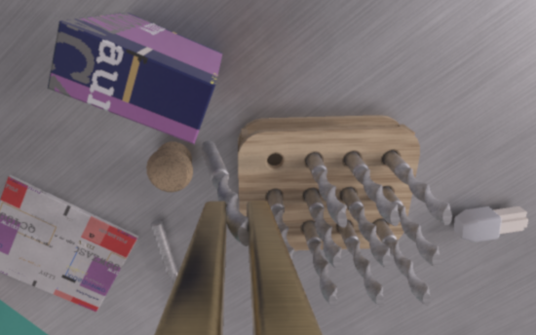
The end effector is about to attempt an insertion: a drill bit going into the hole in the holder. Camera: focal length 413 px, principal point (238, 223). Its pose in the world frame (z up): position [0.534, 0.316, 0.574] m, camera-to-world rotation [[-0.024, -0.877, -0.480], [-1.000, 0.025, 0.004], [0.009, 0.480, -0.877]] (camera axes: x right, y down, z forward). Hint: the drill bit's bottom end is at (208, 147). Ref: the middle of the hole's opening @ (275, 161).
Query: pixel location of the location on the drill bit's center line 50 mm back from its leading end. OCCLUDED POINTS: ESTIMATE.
(227, 196)

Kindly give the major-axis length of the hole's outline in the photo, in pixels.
17 px

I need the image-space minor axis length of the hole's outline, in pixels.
16 px

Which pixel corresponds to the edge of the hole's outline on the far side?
(275, 169)

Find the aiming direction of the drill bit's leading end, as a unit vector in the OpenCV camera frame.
[-0.19, -0.48, 0.86]

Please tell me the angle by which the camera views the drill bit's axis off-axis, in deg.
20°

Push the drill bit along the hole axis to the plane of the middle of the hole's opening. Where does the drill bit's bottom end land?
(208, 142)

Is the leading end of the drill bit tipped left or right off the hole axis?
Left

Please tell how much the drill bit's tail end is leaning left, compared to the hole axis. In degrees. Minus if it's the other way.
-11

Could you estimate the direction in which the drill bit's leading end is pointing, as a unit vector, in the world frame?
[0.01, 0.18, -0.98]

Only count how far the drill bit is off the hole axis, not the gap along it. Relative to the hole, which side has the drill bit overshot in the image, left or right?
Left

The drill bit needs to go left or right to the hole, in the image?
Right

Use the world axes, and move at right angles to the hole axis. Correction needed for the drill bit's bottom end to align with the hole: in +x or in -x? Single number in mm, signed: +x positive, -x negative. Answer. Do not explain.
-9.9

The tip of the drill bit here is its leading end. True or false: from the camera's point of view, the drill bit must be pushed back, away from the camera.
True

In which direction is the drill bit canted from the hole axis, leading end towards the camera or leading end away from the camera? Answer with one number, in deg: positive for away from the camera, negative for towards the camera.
-1

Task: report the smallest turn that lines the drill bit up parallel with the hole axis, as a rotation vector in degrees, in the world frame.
[-11, 1, 0]
